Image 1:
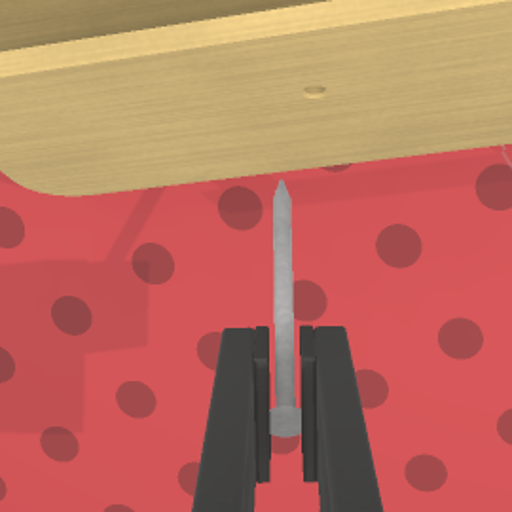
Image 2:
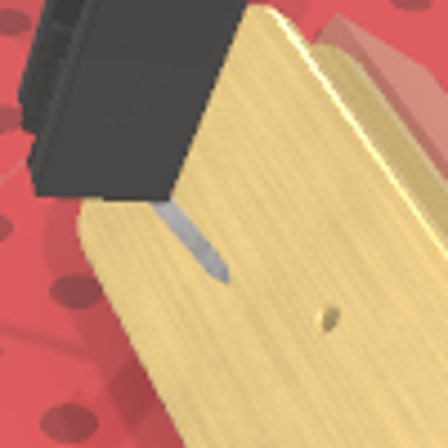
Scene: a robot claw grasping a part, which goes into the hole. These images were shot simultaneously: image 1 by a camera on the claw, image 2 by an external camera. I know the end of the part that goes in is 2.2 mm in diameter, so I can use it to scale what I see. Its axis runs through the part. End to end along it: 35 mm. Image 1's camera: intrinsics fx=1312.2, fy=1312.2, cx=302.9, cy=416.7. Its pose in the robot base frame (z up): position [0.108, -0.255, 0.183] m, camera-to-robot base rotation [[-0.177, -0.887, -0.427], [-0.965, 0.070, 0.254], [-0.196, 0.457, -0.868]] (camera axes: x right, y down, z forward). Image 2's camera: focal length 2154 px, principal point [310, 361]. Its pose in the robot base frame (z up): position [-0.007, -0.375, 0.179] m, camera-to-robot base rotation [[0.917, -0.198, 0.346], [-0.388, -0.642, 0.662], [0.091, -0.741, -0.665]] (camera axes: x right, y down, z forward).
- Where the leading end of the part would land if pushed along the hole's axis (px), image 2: [287, 311]
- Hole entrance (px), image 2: [327, 318]

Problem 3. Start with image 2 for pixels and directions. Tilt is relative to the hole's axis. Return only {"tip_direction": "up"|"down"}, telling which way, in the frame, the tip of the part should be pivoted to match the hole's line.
{"tip_direction": "up"}
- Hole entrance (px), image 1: [314, 92]

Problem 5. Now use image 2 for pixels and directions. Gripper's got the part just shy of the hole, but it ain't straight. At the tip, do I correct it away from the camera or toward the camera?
Toward

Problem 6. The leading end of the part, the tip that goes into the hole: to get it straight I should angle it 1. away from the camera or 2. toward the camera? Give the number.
2

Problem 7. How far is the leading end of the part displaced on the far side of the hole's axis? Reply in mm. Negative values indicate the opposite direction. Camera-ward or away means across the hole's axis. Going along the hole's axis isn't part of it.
6.3

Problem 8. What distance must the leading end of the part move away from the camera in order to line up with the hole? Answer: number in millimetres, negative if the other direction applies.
-6.3
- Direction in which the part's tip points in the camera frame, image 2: [0.38, 0.46, 0.81]
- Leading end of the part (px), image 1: [281, 179]
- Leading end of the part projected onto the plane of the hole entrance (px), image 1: [280, 110]
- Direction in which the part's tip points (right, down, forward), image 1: [-0.02, -0.85, 0.53]
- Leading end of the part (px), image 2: [230, 284]
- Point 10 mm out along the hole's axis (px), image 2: [264, 288]
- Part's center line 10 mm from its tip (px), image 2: [190, 237]
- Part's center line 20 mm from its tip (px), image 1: [283, 312]
